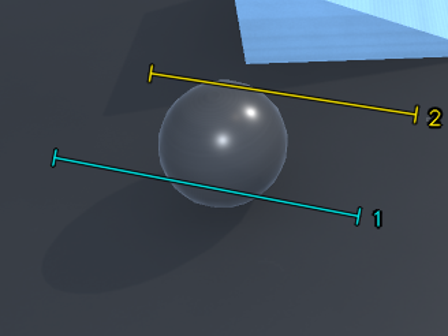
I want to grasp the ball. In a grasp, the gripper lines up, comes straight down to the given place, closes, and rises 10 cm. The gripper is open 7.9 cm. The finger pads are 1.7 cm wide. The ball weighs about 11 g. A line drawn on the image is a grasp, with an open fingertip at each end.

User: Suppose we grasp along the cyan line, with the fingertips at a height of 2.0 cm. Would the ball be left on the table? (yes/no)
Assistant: yes
